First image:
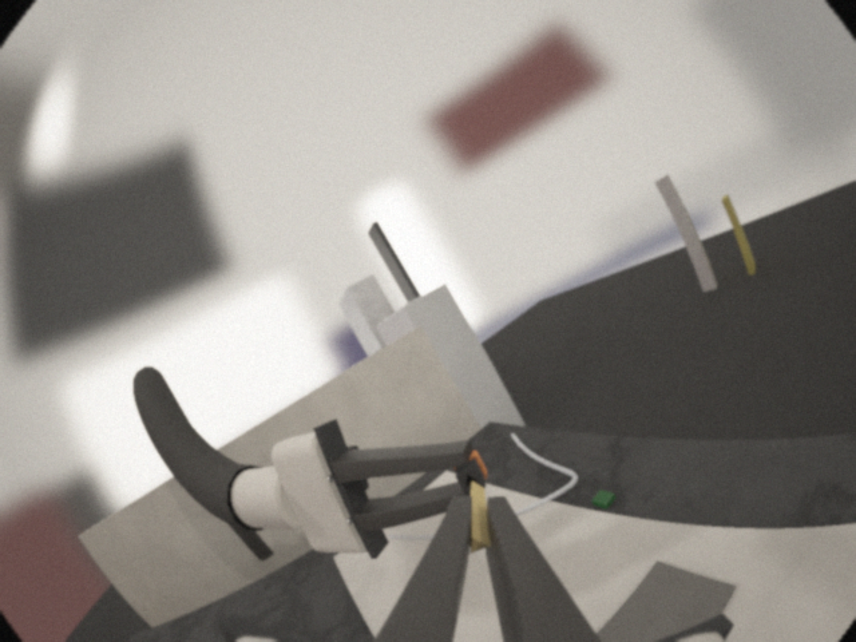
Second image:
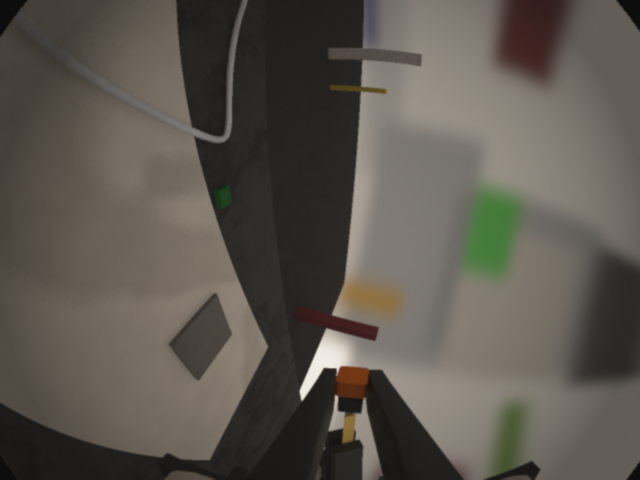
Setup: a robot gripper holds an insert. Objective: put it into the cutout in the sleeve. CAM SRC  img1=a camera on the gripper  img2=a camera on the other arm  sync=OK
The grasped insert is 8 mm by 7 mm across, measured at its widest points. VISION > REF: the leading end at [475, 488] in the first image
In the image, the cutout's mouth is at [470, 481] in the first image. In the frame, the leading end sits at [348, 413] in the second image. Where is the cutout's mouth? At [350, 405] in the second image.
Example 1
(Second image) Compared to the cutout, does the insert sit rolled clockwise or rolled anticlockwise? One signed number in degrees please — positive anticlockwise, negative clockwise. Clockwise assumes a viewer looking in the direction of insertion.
0

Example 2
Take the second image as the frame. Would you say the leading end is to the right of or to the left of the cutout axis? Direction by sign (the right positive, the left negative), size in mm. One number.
-0.8

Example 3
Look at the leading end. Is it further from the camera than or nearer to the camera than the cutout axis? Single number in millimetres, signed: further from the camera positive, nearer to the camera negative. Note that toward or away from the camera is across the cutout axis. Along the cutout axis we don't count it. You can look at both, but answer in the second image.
2.5

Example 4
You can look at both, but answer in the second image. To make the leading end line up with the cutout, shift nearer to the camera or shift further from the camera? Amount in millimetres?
nearer, 2.5 mm

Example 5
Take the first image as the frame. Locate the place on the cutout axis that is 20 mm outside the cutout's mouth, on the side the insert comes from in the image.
[470, 495]

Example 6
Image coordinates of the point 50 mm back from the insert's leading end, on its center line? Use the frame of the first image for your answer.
[477, 537]

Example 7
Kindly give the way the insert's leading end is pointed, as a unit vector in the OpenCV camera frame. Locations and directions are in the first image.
[0.12, 0.08, 0.99]

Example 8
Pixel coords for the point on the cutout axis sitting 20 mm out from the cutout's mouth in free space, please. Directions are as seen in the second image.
[349, 425]

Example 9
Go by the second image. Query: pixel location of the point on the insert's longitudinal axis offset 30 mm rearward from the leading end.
[346, 439]

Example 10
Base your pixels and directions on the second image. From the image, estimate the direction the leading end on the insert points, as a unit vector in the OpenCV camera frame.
[-0.01, -0.99, -0.12]

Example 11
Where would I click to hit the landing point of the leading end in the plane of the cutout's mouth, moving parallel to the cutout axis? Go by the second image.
[349, 403]

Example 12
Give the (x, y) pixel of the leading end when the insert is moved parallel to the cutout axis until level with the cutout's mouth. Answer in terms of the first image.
[475, 480]
